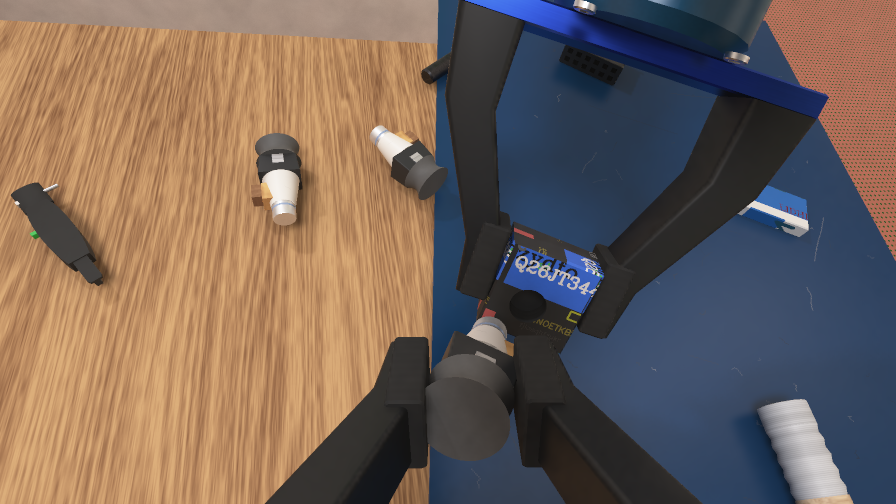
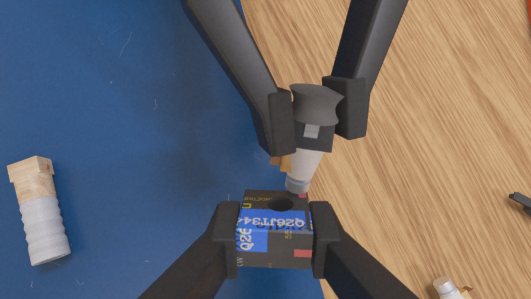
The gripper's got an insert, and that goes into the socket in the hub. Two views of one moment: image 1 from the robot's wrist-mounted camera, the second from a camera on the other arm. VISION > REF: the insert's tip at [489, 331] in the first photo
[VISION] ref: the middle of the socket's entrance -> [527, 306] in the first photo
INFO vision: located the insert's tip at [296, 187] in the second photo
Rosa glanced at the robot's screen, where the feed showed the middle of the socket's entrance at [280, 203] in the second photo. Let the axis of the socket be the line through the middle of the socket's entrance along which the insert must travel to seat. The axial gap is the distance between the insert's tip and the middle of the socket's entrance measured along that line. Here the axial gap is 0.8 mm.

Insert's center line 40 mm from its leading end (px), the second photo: [316, 94]
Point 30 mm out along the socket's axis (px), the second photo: [282, 129]
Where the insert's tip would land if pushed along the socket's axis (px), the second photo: [296, 189]
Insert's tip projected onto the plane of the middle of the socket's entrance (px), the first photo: [489, 330]

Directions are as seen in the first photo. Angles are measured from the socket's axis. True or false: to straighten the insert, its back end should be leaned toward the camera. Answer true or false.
false

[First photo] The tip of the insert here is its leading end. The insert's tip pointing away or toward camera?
away

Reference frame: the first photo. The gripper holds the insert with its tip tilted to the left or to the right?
The tip is tilted to the right.

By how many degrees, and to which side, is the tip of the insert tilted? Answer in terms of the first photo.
6° to the right

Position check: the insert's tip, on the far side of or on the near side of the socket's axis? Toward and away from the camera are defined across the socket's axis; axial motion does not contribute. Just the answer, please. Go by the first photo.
Far side
